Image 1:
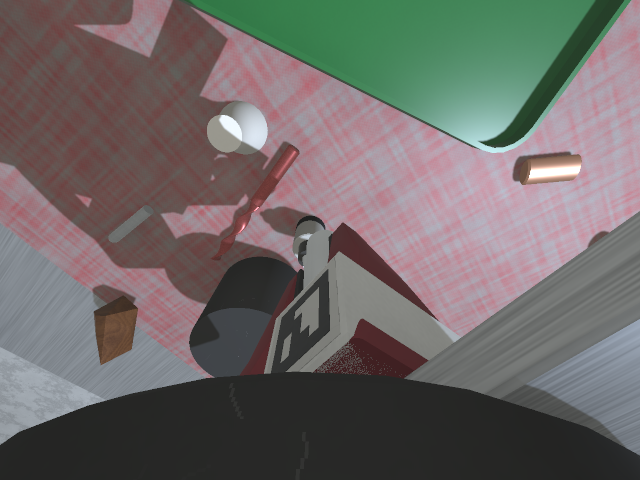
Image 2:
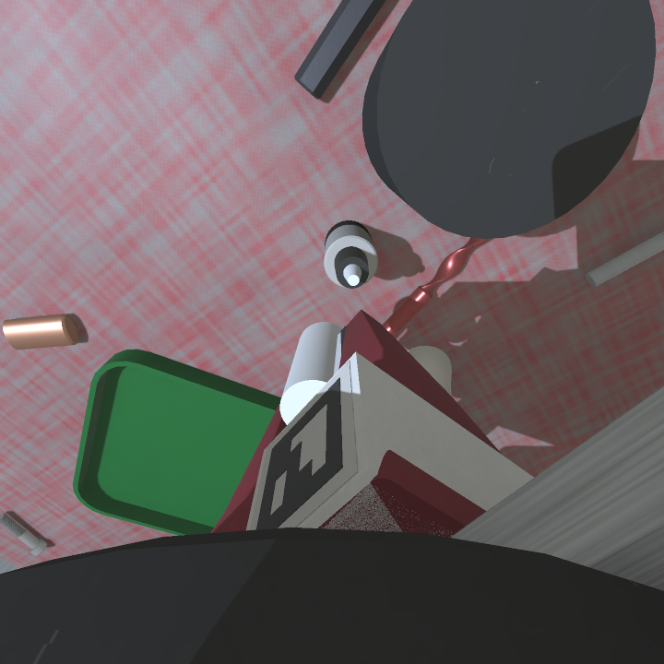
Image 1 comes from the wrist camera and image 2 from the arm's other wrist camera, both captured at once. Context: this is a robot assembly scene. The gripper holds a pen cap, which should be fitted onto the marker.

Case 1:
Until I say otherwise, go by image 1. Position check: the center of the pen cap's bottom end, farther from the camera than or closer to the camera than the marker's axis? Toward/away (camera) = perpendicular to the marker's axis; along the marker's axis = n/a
closer
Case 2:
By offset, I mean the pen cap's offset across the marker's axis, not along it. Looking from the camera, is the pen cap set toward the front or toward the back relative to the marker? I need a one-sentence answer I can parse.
It is set toward the front.
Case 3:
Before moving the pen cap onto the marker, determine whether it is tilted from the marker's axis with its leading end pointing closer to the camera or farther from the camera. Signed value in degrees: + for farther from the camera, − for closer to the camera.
-2
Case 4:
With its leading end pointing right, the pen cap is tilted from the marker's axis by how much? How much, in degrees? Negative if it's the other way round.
-3
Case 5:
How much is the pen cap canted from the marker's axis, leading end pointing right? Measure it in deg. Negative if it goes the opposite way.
-3
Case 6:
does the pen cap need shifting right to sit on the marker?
no
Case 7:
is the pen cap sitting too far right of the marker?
yes
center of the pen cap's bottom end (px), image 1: (324, 245)
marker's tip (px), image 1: (307, 266)
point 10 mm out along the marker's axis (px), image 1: (305, 278)
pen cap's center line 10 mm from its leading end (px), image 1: (326, 258)
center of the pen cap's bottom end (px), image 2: (324, 345)
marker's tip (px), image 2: (353, 280)
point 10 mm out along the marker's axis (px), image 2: (355, 292)
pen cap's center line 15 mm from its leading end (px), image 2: (320, 370)
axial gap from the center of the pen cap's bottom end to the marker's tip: 9.4 mm
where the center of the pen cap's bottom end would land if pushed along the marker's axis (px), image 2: (325, 331)
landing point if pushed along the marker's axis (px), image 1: (324, 235)
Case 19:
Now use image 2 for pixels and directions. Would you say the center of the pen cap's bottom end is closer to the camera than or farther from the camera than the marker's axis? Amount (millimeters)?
16.3 mm farther
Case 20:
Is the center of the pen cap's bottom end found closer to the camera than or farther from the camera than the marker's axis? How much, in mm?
16.3 mm farther
